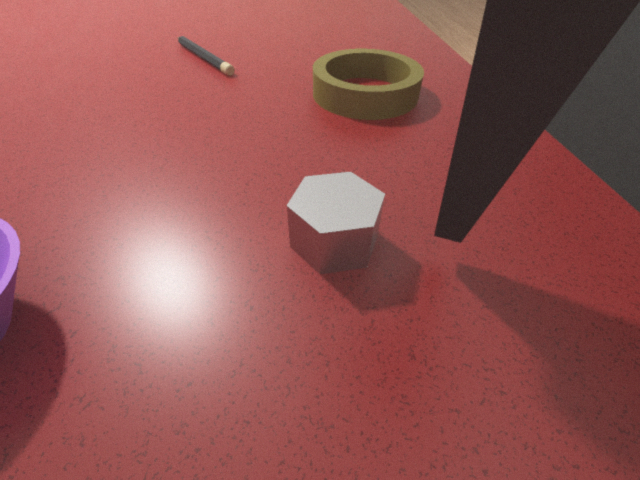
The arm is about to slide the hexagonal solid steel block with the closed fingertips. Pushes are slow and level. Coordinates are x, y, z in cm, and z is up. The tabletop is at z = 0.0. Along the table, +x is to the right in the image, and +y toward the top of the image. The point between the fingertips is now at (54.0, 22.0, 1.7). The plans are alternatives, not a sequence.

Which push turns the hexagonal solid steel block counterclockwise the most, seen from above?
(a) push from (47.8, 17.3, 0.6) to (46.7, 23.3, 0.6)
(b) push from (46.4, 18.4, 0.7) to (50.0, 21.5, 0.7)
(b)
